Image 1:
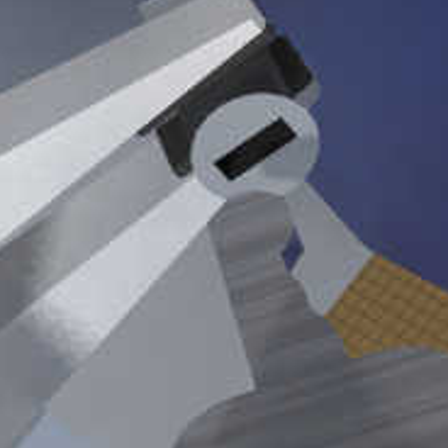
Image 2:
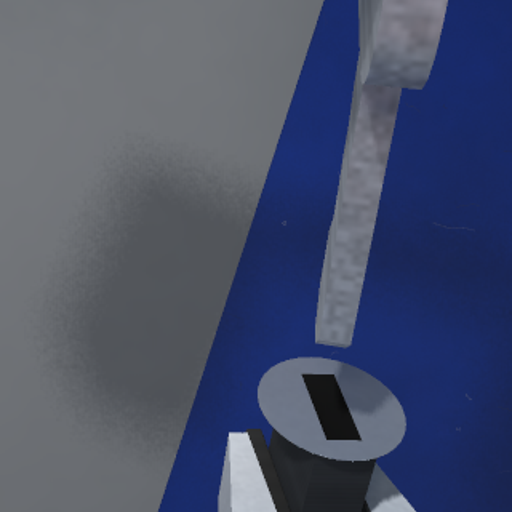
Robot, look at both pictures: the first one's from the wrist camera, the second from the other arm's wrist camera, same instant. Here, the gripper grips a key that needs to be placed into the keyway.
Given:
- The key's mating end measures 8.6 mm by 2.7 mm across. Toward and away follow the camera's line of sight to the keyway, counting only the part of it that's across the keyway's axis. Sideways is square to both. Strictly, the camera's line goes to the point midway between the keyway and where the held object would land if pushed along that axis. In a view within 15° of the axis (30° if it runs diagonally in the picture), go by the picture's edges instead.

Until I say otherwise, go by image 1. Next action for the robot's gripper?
Tilt the key's back end 2° to the far side, pivoting on its leading end. Turn it 17° counterclockwise, as seen from its back end. Move the key 3.4 mm right and 2.1 mm to the far side. Then slide it straight in.
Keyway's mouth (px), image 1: (255, 149)
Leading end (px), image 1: (244, 203)
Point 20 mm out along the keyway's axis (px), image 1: (301, 252)
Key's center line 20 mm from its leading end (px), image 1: (283, 317)
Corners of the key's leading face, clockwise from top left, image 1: (228, 197), (252, 189), (260, 209), (237, 217)
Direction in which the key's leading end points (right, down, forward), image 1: [0.01, -0.43, 0.90]
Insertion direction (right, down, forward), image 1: [-0.03, -0.46, 0.89]
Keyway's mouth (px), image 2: (330, 406)
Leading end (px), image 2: (330, 336)
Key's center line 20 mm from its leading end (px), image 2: (363, 156)
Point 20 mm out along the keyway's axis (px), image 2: (370, 247)
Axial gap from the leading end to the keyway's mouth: 11.7 mm
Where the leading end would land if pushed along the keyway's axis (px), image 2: (309, 425)
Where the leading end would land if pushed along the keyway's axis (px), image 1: (221, 146)
